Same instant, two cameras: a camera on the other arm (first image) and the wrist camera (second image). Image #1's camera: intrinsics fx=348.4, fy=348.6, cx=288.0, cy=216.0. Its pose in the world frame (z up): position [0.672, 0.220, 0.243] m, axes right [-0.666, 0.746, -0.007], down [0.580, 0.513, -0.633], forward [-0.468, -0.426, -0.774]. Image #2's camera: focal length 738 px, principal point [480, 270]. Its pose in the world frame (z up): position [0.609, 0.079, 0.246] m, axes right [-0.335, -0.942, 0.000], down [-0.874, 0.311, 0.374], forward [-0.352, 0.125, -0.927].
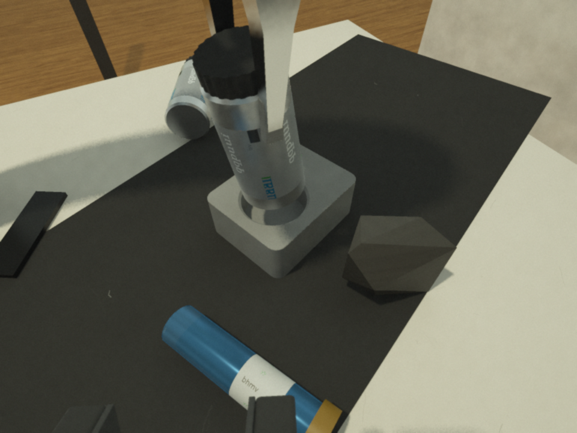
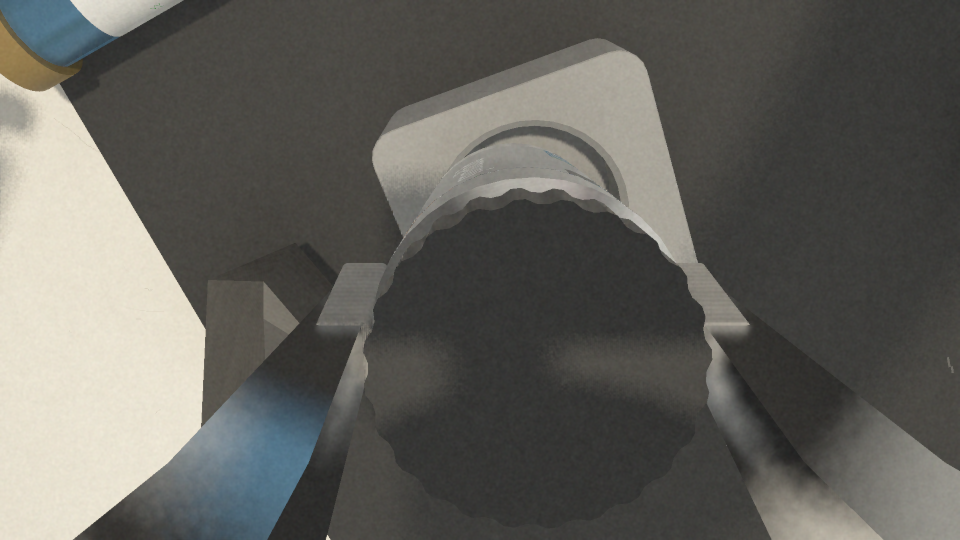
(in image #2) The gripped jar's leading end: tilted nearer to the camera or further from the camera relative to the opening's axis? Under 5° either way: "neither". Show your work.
If it were straight, the gripped jar would be seen about 19° from end-on
It's seen about 10° from end-on
Its tail end leans 19 - 10 = 9° nearer to the camera, so its leading end points further from the camera
So: Further
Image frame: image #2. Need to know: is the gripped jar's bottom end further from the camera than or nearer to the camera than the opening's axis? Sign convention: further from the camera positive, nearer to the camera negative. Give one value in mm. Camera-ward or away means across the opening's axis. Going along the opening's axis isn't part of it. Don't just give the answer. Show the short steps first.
Image #2: leading end at [512, 231], opening at [532, 216]
Image #1: leading end at [273, 185], opening at [273, 197]
Let g be the gap along the axis, d the offset away from image #2's camera, and s the offset to the right in image #2
s ≈ -6.2 mm
In image #2 it looks 2.8 mm out along the axis: 0.31 g + 0.95 d + 0.04 s = 2.8
In image #1 it looks 9.1 mm out along the axis: 0.67 g + 0.42 d + 0.6 s = 9.1
Solving: g = 21.5 mm, d = -3.8 mm
So: -3.8
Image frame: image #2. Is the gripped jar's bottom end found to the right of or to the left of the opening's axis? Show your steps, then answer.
Leading end at [512, 231], opening at [532, 216]
Gap along the axis ≈ 21.4 mm
Pushed straight in, it lands at [509, 207]
Its miss has a component of 21.2 px to the left
Scale that way ≈ 3.43 px/mm
Offset = 21.2 / 3.43 = 6.2 mm
So: Left
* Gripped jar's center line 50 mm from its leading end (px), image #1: [259, 133]
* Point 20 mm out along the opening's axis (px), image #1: [272, 179]
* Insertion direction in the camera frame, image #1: [0.01, 0.63, 0.77]
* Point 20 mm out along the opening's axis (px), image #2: [537, 239]
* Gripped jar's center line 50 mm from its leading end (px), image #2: [519, 275]
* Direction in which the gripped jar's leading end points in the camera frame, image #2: [0.01, -0.22, 0.98]
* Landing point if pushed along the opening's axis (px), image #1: [274, 204]
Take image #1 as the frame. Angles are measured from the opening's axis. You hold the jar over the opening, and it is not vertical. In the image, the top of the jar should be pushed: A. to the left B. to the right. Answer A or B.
B
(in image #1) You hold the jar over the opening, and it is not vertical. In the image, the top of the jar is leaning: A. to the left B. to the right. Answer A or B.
A
